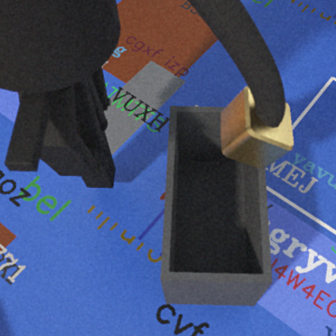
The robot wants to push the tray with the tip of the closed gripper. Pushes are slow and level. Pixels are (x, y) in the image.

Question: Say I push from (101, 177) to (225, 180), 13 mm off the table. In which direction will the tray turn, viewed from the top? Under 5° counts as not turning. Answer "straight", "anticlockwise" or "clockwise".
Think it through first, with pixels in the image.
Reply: In the image, it goes mostly right.
The center of mass is at (212, 210). Projected to the push's height, it's at (211, 218).
The push's line passes above the center of mass.
Pushing right, above the center of mass, turns it clockwise.
Answer: clockwise
